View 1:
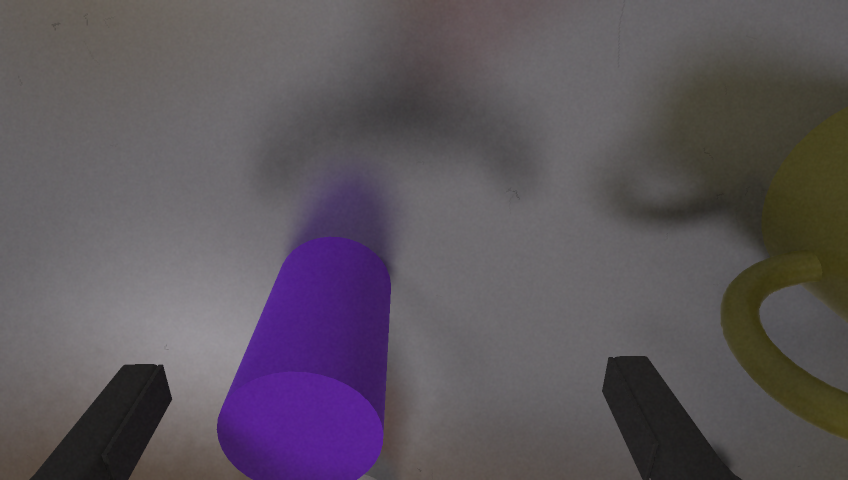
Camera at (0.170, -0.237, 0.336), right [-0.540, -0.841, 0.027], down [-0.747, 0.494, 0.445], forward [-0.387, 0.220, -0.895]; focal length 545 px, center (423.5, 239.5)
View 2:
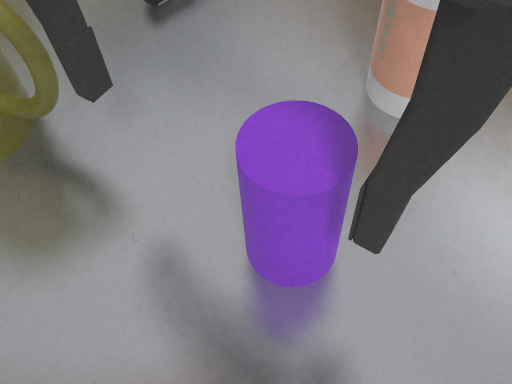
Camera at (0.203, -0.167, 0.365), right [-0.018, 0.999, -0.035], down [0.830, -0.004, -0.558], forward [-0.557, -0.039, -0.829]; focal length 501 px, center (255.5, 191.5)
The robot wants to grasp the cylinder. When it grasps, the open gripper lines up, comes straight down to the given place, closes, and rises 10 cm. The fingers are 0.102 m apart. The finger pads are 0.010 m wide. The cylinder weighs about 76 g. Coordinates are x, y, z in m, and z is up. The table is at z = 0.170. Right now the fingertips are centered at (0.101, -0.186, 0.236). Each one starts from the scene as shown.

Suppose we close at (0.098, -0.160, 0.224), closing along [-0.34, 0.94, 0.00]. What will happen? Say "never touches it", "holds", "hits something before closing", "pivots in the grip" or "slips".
holds

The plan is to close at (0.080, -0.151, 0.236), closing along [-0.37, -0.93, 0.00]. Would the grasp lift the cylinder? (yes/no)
no

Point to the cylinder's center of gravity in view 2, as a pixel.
(293, 202)

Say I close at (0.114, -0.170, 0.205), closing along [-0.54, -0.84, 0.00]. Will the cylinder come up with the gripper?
No

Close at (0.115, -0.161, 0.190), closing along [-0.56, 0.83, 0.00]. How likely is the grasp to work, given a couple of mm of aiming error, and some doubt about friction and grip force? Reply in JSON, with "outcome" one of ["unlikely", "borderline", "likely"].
{"outcome": "borderline"}

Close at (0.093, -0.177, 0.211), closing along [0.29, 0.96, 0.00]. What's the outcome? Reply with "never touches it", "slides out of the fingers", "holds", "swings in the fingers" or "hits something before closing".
holds

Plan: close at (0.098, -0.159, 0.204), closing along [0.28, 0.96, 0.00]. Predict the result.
It's held firmly, and lifts cleanly.

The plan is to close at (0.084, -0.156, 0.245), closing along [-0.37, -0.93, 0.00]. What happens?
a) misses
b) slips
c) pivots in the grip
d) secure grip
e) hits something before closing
a

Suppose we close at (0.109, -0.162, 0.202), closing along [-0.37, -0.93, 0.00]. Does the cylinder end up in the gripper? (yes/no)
yes

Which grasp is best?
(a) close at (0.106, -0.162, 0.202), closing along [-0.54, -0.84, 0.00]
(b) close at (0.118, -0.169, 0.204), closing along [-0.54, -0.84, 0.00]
(a)

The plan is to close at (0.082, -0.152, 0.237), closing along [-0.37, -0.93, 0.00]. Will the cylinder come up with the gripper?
No.
